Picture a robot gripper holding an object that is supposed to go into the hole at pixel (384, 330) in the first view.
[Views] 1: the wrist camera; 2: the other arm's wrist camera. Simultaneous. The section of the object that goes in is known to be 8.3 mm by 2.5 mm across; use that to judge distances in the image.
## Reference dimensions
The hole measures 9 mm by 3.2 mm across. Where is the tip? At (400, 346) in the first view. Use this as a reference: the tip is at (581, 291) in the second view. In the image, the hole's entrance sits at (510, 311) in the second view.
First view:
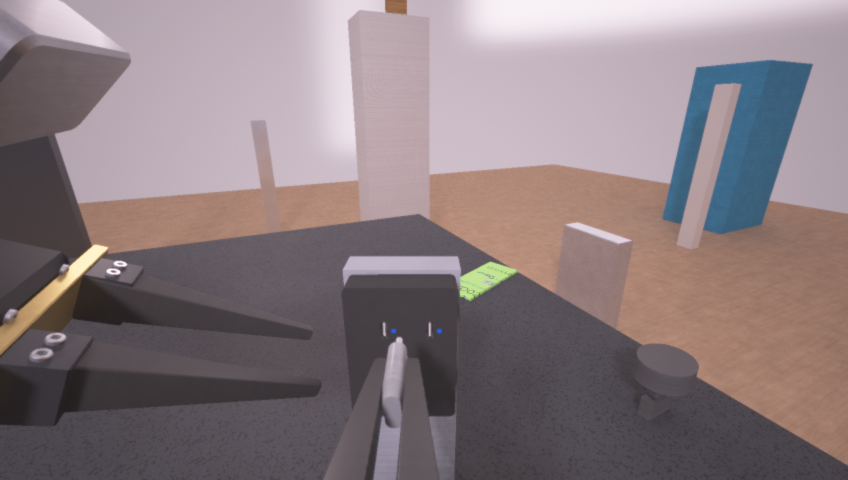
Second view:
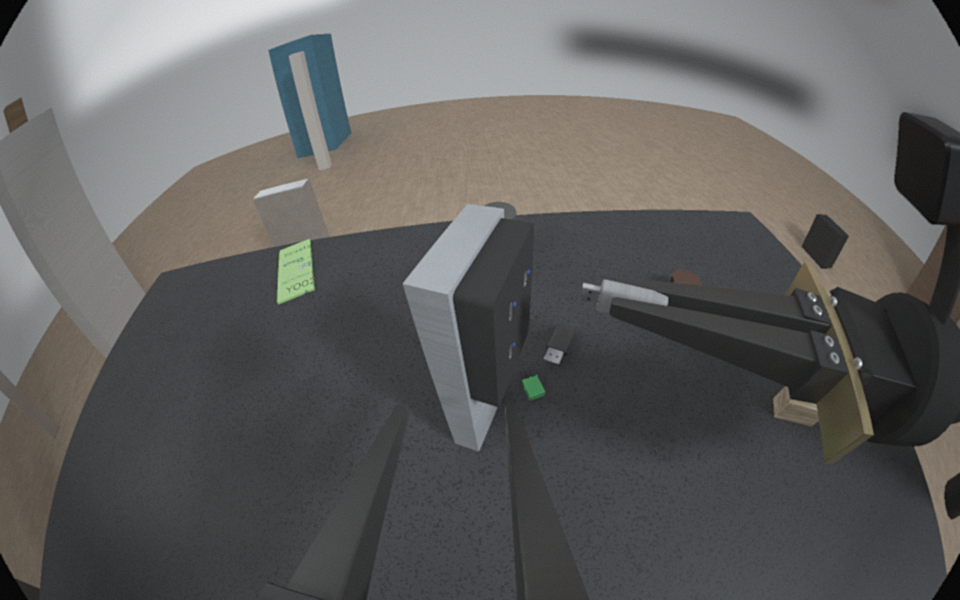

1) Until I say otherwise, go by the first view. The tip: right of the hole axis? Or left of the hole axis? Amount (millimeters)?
right, 7.6 mm
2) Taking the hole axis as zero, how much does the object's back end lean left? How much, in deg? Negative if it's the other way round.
0
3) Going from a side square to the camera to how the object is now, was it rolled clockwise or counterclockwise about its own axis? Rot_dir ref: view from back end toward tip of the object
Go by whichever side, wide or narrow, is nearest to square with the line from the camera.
counterclockwise
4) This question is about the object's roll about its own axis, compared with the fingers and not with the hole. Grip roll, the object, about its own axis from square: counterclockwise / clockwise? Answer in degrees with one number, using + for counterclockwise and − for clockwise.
4
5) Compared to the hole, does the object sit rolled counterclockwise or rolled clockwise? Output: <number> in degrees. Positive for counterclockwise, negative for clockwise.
4
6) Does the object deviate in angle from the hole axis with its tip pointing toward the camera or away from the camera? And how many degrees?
0°
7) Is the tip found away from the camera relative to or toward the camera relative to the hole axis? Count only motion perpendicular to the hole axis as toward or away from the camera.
toward
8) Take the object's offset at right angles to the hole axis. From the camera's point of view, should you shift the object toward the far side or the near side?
The far side
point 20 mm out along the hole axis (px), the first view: (378, 359)
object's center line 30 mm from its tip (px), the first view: (393, 406)
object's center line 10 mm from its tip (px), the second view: (607, 297)
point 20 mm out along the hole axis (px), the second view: (560, 323)
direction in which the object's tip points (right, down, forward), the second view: [-0.93, -0.22, 0.30]
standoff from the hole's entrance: 25.0 mm
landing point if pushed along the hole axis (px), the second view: (518, 277)
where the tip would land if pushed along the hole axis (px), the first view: (404, 311)
